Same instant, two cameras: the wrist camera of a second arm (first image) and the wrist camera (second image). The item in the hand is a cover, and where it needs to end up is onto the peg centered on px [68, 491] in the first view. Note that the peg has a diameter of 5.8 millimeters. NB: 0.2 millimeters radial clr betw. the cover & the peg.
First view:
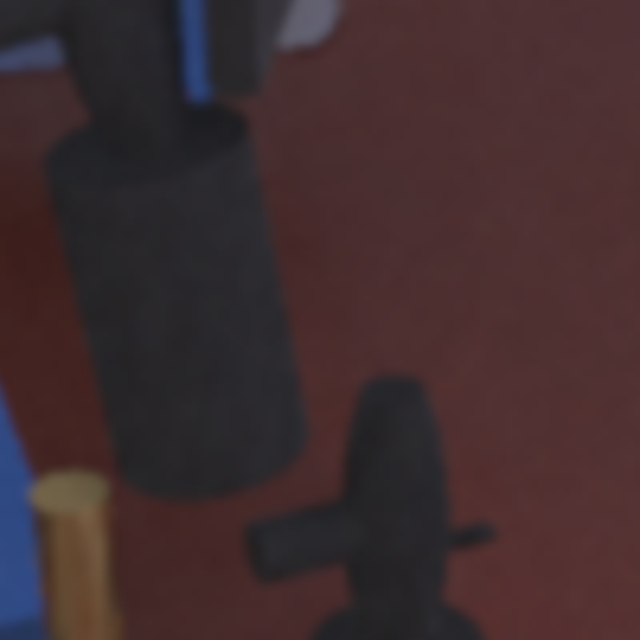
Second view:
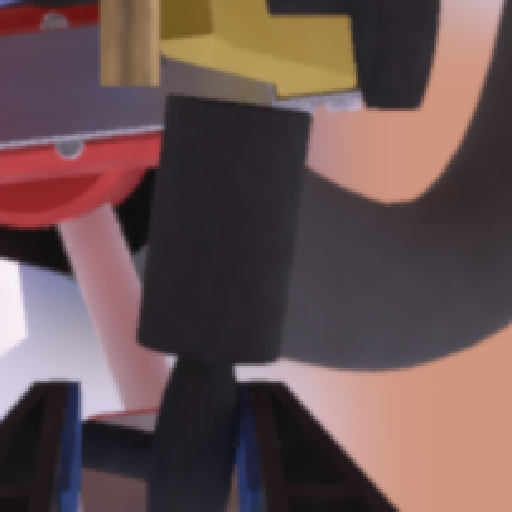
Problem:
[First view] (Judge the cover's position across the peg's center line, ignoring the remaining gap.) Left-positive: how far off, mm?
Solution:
-11 mm

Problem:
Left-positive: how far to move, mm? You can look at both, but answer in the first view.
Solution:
11 mm

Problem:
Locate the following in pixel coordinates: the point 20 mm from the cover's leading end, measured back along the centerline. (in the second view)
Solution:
[213, 303]

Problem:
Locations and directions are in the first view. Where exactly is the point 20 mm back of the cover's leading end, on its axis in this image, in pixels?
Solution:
[159, 203]

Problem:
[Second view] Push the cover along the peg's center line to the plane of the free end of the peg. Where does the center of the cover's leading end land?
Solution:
[240, 86]

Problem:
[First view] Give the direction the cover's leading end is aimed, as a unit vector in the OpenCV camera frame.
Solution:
[0.24, 0.85, 0.46]

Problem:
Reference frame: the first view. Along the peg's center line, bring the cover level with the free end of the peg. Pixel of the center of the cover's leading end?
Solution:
[214, 470]

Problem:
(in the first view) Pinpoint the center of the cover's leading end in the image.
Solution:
[213, 450]

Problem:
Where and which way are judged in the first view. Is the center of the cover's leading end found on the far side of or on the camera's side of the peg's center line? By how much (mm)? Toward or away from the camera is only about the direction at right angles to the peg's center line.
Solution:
1 mm to the far side

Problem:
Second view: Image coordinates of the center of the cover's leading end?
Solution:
[240, 102]

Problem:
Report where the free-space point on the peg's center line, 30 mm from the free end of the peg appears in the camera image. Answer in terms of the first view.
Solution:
[27, 105]

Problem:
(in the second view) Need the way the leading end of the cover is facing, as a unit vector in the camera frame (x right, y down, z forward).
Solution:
[0.13, -0.99, -0.10]

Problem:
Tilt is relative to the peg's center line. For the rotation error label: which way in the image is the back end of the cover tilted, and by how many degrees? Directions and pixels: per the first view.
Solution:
Left, 7°

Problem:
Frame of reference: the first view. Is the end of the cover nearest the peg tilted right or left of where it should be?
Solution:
right

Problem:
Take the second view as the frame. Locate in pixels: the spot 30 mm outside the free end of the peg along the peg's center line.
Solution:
[131, 385]

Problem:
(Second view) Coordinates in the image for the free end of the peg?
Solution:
[130, 85]

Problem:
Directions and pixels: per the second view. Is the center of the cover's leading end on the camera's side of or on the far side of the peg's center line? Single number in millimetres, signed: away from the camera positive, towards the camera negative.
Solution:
-1

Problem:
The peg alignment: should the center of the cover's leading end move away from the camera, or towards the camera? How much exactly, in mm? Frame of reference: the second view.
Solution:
1 mm away
